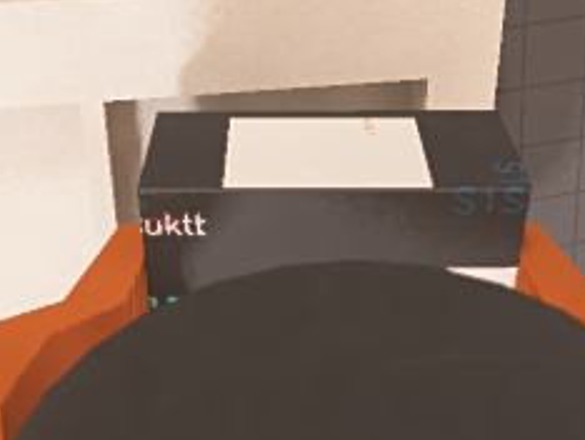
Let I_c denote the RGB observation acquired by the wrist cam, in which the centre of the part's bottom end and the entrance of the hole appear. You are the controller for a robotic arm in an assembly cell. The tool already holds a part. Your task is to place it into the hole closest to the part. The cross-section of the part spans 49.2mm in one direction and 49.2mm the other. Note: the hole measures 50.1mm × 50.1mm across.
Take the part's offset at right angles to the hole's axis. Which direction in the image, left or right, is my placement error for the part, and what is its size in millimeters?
Right, 7.2 mm
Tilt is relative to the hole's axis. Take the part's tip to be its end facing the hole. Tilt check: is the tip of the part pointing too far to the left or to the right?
right
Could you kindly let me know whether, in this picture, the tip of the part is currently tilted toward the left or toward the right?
The tip is tilted toward the right.
